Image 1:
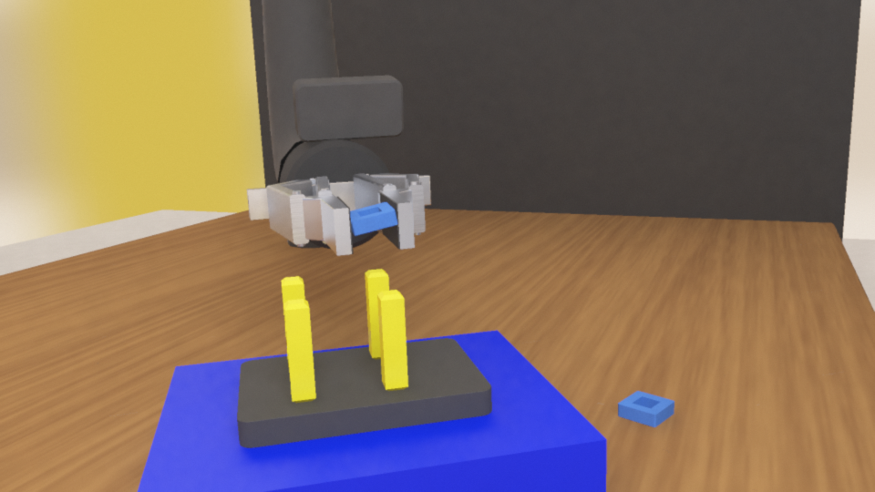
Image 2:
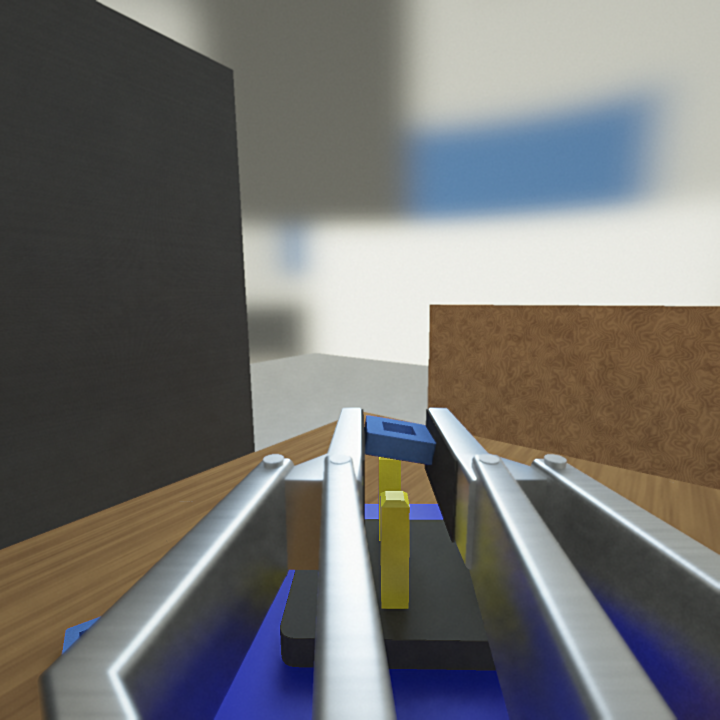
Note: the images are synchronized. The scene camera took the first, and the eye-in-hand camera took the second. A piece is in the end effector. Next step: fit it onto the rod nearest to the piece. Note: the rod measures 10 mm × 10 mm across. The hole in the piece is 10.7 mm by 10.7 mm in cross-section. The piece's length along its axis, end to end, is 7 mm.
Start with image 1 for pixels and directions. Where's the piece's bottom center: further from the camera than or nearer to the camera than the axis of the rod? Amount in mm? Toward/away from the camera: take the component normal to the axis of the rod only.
further, 7.7 mm
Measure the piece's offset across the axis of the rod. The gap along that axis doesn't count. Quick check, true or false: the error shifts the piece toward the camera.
False
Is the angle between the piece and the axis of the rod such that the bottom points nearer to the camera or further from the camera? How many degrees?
further, 5°
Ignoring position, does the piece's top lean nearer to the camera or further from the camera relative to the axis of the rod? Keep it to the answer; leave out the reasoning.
nearer
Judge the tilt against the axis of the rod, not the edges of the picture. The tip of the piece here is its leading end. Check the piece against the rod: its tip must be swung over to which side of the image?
Left
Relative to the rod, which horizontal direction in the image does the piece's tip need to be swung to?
Left
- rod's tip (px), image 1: [376, 271]
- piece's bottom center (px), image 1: [372, 225]
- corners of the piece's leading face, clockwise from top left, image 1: [348, 226], [389, 215], [398, 224], [354, 236]
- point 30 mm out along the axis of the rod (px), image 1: [372, 209]
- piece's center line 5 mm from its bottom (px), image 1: [370, 215]
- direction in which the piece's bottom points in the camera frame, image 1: [0.19, 0.93, 0.30]
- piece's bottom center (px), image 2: [394, 448]
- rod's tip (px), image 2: [394, 495]
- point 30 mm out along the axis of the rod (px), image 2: [395, 415]
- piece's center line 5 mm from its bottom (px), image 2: [397, 434]
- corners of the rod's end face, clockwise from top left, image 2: [385, 491], [402, 491], [404, 500], [386, 500]
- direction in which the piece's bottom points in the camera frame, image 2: [-0.17, 0.98, 0.11]
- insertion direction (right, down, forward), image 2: [0.01, 0.99, 0.16]
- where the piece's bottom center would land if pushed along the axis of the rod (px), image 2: [394, 506]
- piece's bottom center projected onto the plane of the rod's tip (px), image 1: [375, 267]
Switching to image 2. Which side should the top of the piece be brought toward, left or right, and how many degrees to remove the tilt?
Left, 10°
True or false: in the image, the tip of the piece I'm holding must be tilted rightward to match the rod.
True
